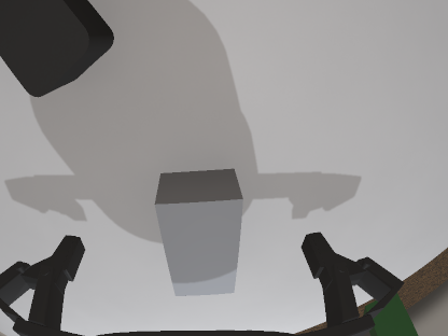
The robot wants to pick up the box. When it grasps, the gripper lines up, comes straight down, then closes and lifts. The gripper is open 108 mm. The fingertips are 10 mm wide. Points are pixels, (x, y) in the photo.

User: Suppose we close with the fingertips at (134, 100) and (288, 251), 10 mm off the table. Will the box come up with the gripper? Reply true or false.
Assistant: false
